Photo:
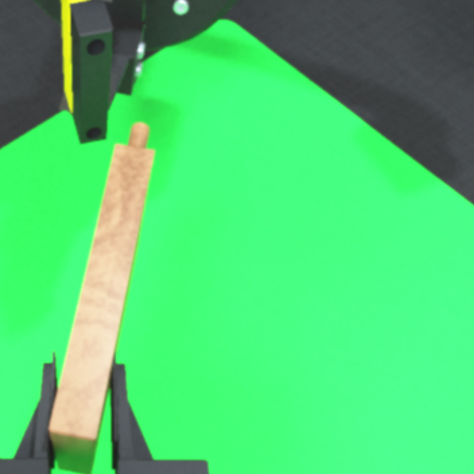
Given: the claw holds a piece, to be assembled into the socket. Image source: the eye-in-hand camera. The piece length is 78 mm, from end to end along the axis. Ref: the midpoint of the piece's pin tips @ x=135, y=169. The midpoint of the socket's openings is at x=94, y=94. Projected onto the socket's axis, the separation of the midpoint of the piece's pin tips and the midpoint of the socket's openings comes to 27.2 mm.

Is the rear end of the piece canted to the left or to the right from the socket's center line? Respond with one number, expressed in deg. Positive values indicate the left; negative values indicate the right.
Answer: +24

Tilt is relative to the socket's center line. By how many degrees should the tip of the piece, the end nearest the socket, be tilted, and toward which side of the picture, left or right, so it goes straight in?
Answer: 24° to the left
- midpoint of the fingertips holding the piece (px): x=84, y=369
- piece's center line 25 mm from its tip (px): x=117, y=251
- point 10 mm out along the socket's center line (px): x=103, y=122
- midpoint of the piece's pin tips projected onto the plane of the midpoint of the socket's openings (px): x=111, y=90
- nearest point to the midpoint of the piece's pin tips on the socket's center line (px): x=118, y=173
